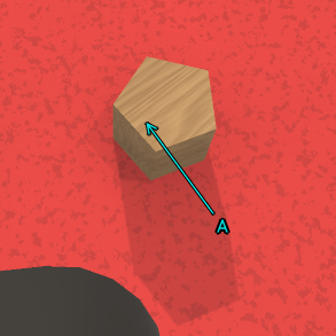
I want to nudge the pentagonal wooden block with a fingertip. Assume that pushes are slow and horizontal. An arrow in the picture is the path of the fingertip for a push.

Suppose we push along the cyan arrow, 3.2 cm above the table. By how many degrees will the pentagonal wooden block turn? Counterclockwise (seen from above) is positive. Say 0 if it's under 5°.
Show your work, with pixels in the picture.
The push goes from (213, 213) to (147, 123).
In the picture, it goes mostly up.
The center of mass is at (164, 119). Projected to the push's height, it's at (166, 108).
The push's line passes left of the center of mass.
Pushing up, left of the center of mass, turns it clockwise.
Answer: -28
